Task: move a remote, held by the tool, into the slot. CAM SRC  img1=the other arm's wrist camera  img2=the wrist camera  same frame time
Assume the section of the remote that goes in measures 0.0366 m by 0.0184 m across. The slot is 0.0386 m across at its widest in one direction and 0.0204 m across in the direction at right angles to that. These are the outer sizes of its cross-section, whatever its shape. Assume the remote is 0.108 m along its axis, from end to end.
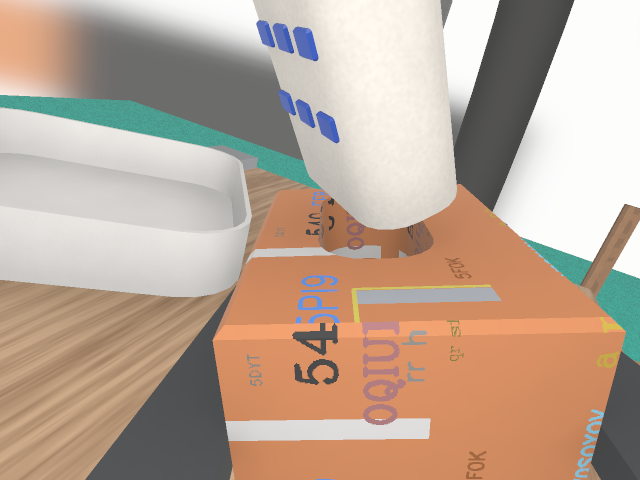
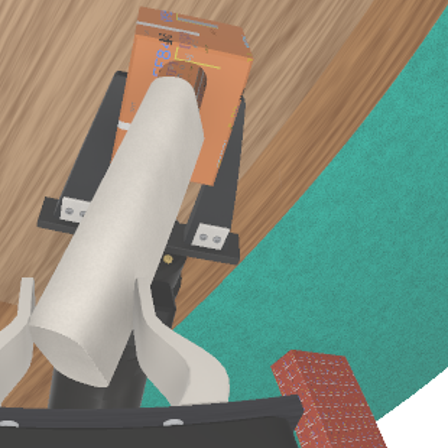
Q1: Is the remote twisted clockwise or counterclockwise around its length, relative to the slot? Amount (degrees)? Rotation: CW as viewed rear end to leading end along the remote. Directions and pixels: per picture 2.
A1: counterclockwise, 23°
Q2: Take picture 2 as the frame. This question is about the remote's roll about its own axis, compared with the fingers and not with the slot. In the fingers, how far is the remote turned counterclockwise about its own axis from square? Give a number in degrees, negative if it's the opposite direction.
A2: +21
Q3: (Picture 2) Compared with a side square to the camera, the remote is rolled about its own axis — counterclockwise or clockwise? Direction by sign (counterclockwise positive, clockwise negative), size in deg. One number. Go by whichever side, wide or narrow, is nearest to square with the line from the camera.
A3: +29
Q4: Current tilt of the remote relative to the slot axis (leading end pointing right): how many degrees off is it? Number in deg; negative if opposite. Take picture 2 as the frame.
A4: +15
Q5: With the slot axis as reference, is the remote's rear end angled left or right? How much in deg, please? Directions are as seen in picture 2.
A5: left, 15°
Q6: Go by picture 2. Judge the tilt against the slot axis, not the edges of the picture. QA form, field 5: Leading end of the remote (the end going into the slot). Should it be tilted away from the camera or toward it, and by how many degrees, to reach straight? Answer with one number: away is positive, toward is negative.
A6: 12°
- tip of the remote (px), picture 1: (373, 178)
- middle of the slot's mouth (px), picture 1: (370, 219)
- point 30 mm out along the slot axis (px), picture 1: (370, 58)
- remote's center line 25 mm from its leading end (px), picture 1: (344, 44)
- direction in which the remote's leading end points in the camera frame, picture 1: [0.26, 0.78, 0.57]
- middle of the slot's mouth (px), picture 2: (176, 103)
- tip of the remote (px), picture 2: (177, 113)
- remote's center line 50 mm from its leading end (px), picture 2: (138, 207)
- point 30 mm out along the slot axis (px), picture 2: (176, 141)
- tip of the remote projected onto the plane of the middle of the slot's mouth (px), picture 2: (177, 104)
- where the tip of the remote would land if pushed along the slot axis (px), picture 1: (372, 219)
